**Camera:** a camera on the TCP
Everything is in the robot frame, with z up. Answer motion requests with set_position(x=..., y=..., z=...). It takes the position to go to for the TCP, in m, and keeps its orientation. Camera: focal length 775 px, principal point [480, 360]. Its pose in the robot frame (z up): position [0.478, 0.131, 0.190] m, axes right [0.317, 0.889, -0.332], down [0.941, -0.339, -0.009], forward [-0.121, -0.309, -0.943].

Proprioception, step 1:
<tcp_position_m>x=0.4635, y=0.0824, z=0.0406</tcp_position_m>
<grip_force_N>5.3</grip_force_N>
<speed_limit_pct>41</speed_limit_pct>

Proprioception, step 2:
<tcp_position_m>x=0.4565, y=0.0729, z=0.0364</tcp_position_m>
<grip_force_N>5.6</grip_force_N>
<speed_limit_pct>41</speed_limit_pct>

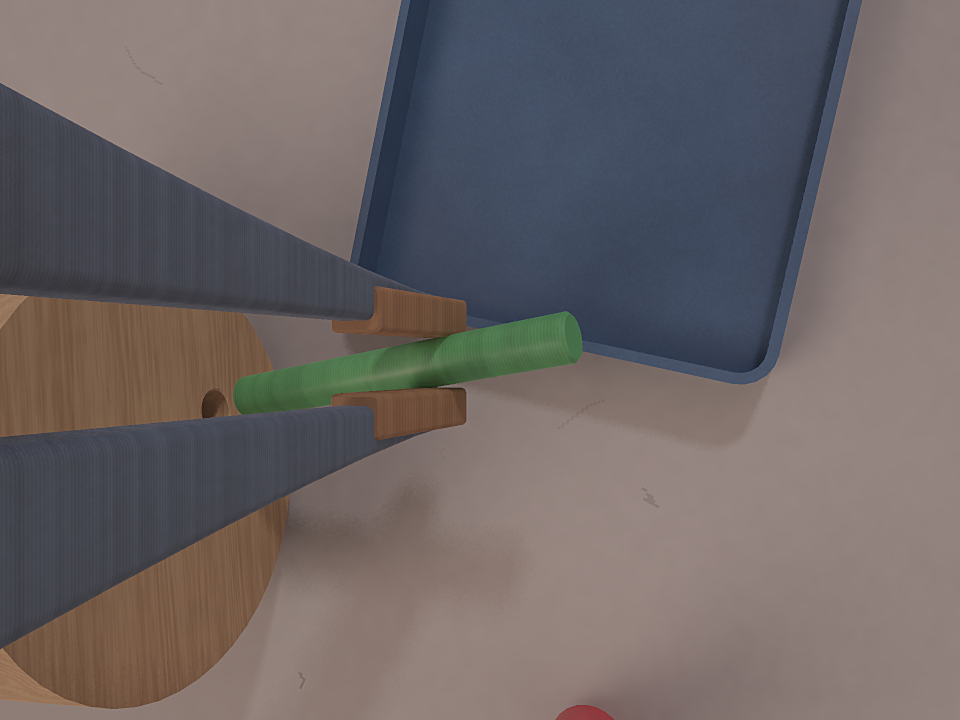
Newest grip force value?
5.6 N
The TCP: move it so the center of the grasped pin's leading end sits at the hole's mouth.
set_position(x=0.4562, y=0.0615, z=0.0337)
